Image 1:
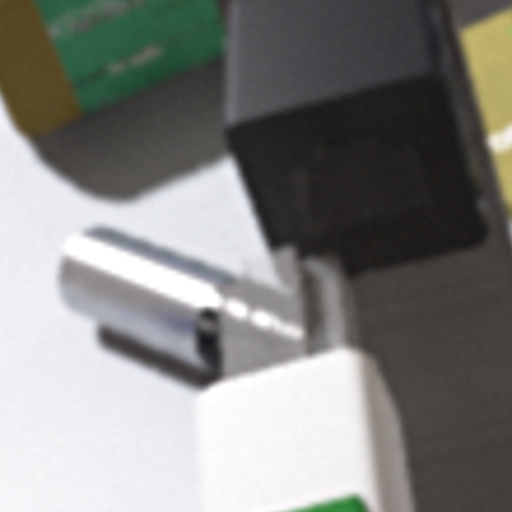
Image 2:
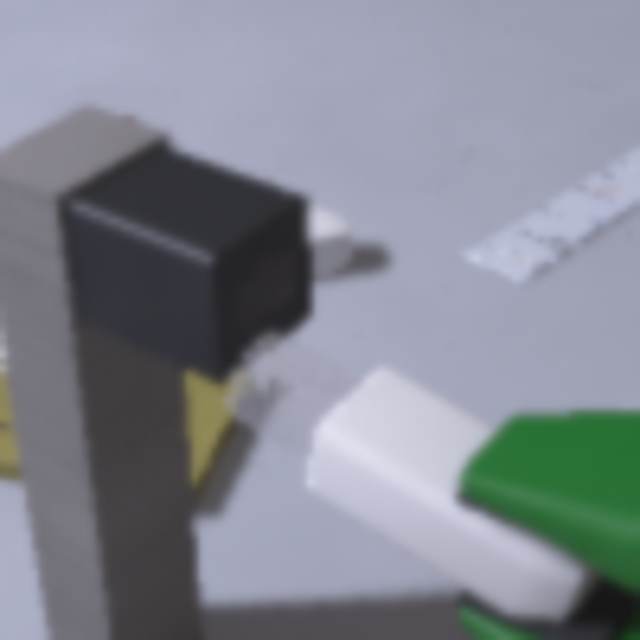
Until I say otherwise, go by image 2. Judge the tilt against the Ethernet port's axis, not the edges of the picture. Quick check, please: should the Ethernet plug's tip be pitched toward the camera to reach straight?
No

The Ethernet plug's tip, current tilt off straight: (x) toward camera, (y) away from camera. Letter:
x

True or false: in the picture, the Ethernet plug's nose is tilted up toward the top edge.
True

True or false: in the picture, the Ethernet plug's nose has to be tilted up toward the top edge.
False

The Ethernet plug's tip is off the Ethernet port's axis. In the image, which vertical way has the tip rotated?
Up

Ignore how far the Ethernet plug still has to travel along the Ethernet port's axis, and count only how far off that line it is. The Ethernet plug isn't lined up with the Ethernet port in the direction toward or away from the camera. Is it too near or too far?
Too near

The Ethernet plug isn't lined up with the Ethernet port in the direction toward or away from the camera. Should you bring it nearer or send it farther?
Farther

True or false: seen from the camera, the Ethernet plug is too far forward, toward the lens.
True

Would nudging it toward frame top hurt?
No
